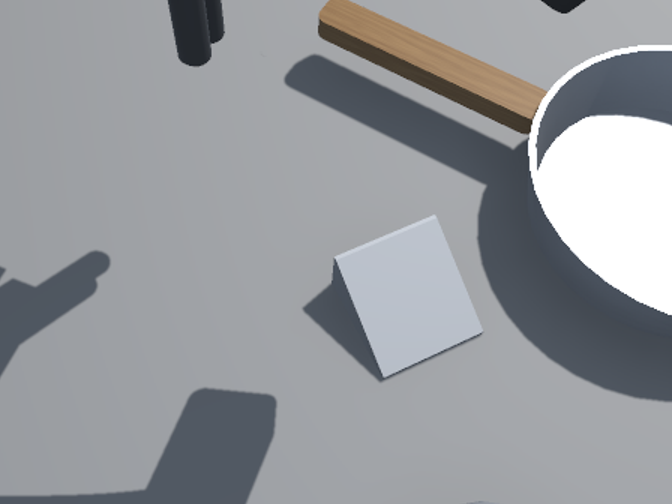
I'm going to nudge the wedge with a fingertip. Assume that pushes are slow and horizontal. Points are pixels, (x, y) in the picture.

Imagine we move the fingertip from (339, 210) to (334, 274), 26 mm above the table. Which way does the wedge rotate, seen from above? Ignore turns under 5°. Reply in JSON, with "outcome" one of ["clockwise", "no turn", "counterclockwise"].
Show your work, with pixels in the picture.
In the picture, it goes mostly down.
The center of mass is at (400, 286). Projected to the push's height, it's at (404, 273).
The push's line passes left of the center of mass.
Pushing down, left of the center of mass, turns it counterclockwise.
Answer: {"outcome": "counterclockwise"}
